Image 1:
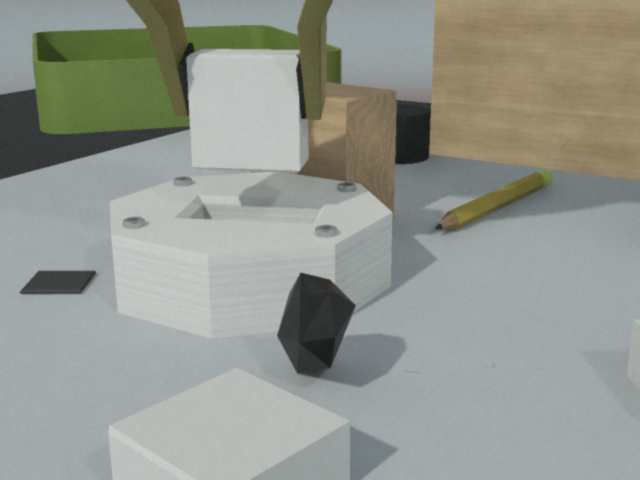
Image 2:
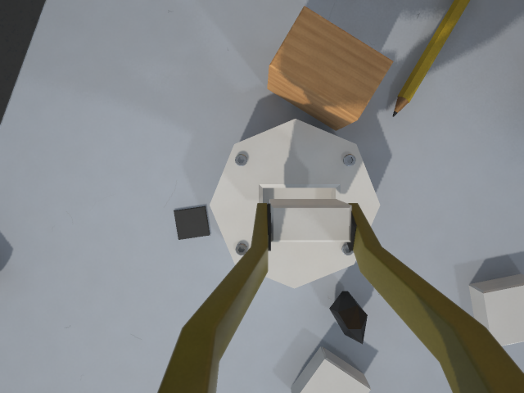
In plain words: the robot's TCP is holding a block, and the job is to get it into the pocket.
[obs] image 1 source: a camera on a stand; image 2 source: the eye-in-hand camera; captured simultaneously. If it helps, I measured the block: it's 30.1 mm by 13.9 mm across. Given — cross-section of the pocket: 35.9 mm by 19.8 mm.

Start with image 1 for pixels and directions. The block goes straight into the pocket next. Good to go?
Yes. It's lined up and straight, so guide it straight in.
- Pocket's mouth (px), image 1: (254,208)
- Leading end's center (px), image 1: (251,165)
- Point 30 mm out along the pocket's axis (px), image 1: (250,104)
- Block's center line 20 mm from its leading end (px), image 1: (249,94)
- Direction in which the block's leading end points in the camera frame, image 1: [0.01, 0.95, 0.32]
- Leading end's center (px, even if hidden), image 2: (302,213)
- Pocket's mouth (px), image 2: (299,208)
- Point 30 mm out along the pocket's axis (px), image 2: (307,216)
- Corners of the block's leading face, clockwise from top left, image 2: (271,200), (333,200), (333,227), (271,227)
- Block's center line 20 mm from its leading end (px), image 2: (307,219)
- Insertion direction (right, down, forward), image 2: [0.00, -0.07, 1.00]
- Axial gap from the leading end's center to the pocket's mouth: 12.9 mm
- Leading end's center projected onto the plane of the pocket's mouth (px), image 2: (299,210)
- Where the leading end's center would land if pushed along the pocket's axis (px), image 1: (252,209)
